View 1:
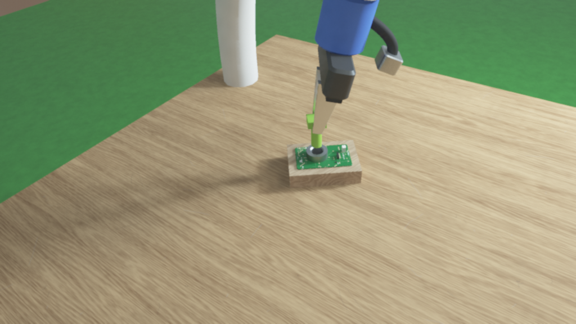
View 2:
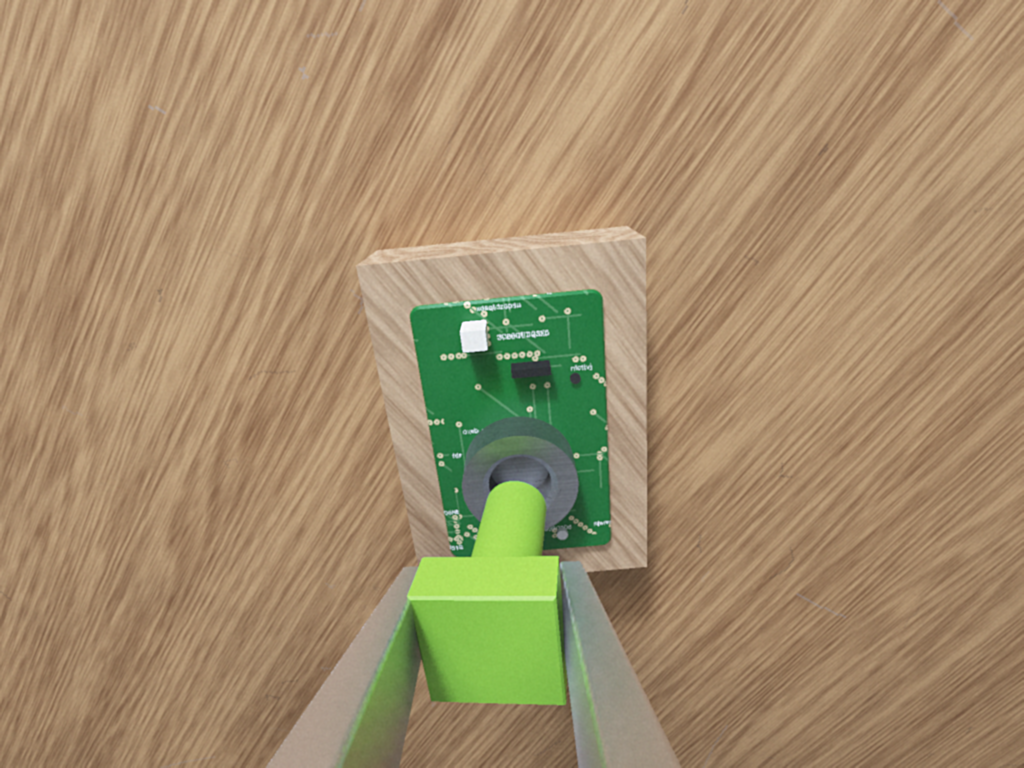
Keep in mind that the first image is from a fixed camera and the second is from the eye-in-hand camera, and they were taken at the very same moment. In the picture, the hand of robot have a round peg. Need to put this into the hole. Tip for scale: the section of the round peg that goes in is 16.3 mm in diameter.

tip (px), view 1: [316, 145]
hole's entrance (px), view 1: [316, 150]
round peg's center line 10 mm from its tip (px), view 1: [316, 139]
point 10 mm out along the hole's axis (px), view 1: [316, 145]
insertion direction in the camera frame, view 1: [0.05, 0.76, 0.65]
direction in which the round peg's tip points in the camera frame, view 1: [0.04, 0.83, 0.56]
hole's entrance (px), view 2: [520, 487]
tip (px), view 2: [516, 507]
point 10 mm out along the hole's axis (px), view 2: [520, 508]
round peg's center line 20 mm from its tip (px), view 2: [507, 556]
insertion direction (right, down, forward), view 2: [-0.02, -0.39, 0.92]
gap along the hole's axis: 8.7 mm
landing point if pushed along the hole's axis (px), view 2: [516, 489]
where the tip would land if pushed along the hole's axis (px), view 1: [316, 149]
